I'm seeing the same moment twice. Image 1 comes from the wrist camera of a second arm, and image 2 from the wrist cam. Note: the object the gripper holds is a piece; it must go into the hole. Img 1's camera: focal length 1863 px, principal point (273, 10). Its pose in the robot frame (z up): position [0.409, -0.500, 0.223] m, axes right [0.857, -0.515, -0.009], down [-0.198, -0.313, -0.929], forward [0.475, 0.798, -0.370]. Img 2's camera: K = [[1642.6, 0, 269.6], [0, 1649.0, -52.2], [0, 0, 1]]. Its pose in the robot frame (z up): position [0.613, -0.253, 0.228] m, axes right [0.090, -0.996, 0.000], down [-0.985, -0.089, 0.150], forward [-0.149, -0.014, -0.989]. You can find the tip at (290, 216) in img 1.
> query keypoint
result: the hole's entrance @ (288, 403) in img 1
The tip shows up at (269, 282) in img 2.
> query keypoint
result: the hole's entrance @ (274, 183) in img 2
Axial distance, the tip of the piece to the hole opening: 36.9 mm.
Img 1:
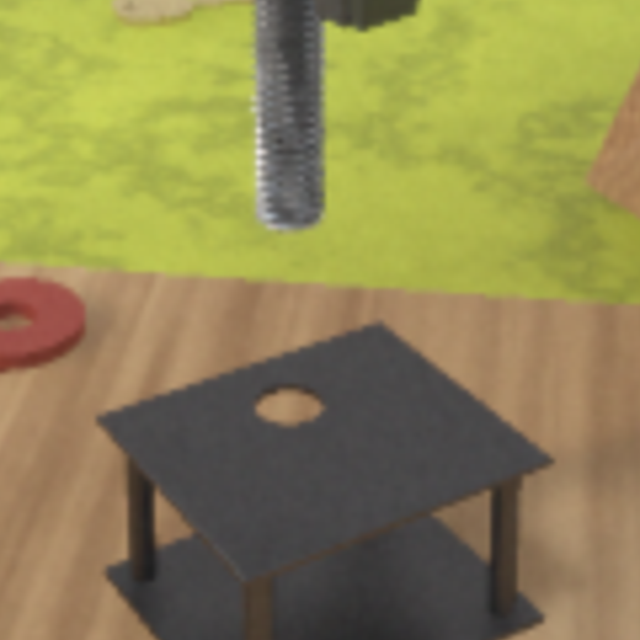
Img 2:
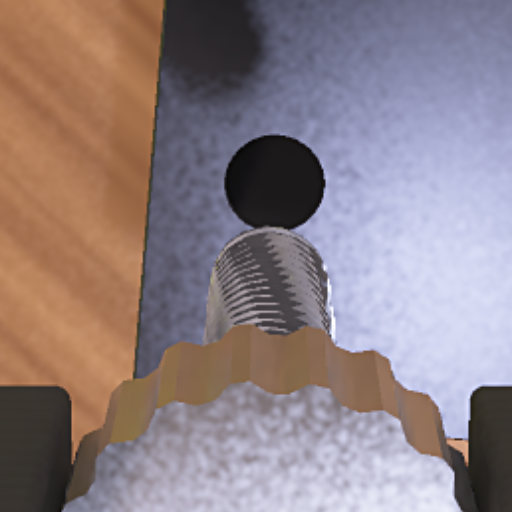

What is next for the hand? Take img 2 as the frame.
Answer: Shift the piece 0.6 mm right and 1.1 mm away from the camera. Then guide it straight in.
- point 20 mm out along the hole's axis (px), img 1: (288, 305)
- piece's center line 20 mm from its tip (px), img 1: (289, 110)
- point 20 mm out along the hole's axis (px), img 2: (275, 237)
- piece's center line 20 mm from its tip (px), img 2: (269, 362)
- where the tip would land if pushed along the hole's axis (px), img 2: (269, 175)
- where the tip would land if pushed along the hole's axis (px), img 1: (291, 399)
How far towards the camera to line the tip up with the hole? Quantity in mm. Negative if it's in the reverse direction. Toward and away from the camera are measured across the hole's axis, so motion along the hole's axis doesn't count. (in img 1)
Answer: 1.1
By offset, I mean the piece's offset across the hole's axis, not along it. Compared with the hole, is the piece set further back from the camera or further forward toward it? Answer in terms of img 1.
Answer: Further back
